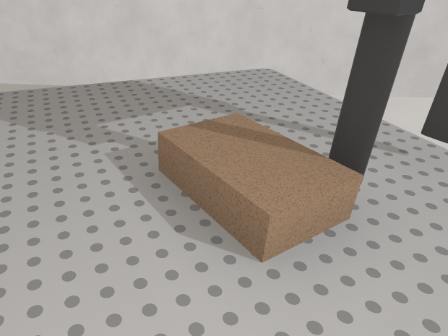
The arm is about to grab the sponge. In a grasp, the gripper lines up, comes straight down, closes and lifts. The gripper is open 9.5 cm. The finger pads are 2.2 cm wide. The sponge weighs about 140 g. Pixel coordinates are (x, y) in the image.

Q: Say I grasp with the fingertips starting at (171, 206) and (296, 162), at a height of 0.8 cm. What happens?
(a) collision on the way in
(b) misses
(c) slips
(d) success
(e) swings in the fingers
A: d
